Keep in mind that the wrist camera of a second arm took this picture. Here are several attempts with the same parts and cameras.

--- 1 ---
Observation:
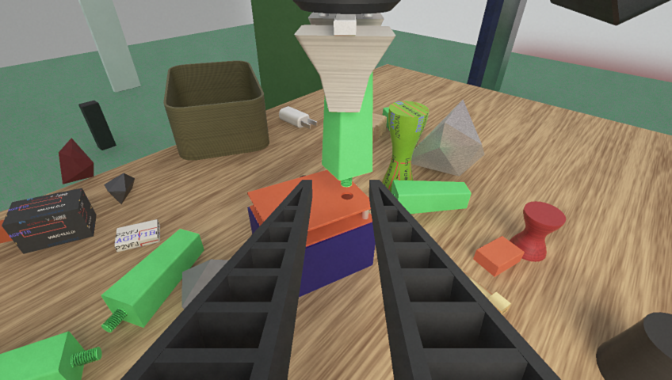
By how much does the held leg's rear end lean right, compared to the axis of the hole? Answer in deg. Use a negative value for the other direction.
-1
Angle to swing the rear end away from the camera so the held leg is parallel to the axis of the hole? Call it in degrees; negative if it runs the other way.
-3
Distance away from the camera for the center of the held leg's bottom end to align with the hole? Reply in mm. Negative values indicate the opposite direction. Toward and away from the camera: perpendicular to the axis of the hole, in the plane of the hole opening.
9.1
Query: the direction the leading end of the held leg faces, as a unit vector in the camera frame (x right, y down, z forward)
[-0.01, 0.84, 0.55]

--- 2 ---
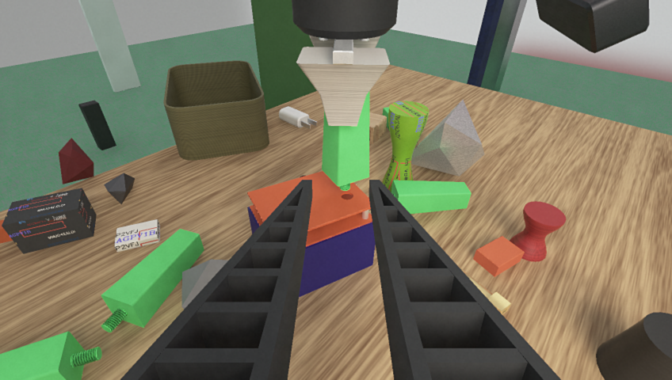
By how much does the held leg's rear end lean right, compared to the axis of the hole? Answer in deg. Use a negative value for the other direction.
-1
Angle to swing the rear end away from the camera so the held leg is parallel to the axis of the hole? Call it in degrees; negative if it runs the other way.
0
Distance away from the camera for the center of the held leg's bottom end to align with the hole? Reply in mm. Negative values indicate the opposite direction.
-2.0
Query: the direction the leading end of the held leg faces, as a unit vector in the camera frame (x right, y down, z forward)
[-0.01, 0.80, 0.59]

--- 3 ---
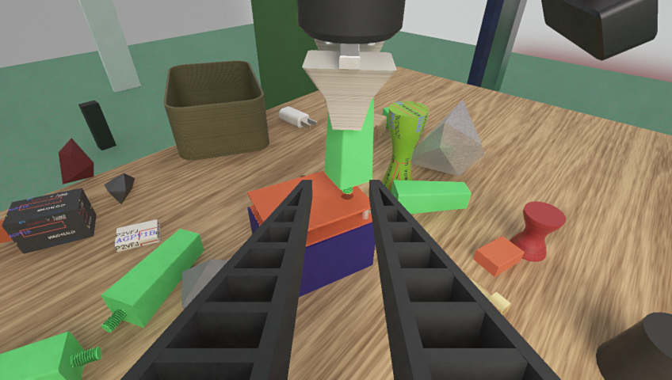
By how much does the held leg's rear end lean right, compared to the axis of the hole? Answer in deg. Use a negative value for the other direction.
0
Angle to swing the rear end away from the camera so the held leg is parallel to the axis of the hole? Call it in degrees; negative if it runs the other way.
0
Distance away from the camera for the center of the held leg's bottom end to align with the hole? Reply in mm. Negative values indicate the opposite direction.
0.0
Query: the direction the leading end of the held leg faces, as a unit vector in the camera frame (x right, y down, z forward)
[-0.02, 0.80, 0.60]

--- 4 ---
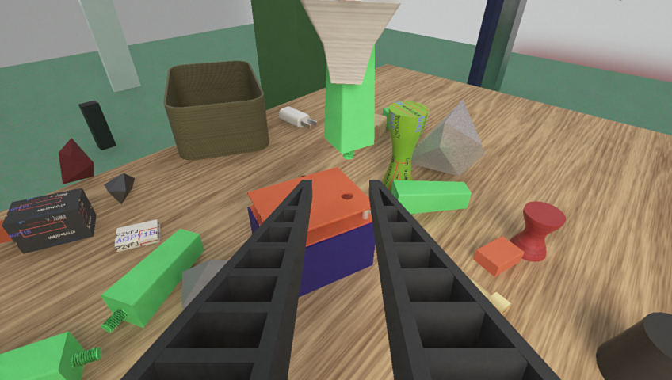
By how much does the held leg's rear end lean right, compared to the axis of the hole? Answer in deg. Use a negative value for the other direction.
-1
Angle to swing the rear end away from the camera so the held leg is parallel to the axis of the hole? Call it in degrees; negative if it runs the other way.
2
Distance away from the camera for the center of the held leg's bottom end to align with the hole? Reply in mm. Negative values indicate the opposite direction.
-6.1
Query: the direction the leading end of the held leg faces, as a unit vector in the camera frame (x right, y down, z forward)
[0.00, 0.78, 0.63]

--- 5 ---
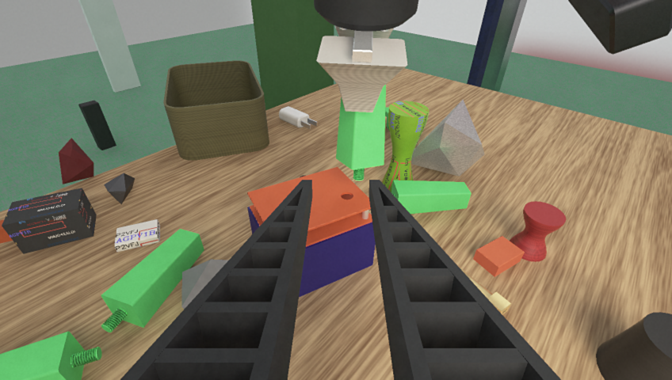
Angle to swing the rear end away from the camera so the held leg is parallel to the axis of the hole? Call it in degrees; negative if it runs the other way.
-12
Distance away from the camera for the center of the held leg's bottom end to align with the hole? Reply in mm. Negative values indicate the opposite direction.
-2.5
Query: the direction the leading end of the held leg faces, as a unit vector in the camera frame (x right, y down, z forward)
[-0.03, 0.90, 0.43]

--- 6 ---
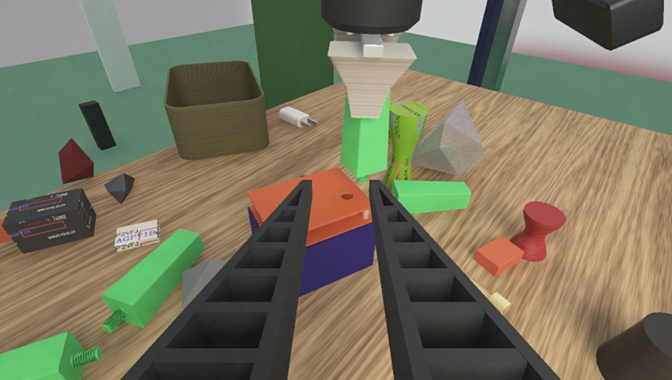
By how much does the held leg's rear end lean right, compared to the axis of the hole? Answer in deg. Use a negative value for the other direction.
0
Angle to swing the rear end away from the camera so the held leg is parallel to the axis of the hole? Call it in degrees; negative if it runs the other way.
-1
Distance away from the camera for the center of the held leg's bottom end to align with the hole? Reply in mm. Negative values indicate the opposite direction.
-12.0
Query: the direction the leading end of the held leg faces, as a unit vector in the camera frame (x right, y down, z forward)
[-0.02, 0.81, 0.58]

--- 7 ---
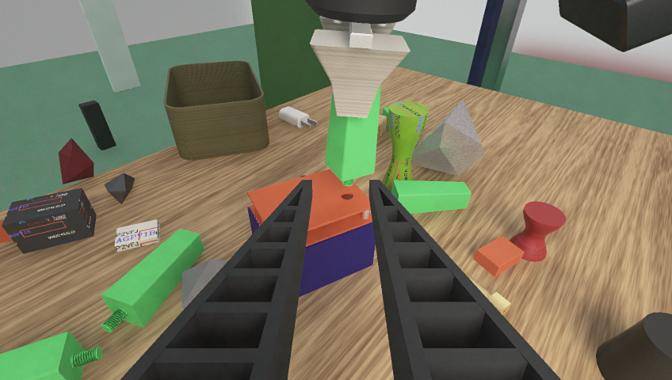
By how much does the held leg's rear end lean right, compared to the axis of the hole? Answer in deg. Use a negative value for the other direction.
2
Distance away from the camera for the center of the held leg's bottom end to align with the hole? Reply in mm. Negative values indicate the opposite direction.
5.0
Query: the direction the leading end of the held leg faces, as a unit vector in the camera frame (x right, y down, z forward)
[-0.06, 0.80, 0.60]

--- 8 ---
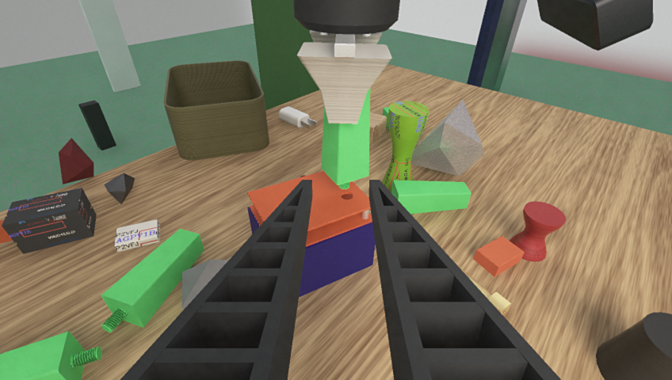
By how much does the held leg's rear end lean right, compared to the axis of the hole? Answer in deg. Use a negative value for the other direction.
0
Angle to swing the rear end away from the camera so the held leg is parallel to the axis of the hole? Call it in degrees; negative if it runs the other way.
0
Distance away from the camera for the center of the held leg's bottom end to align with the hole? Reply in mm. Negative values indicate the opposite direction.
-1.2
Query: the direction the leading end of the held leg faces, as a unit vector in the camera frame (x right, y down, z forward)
[-0.02, 0.80, 0.60]
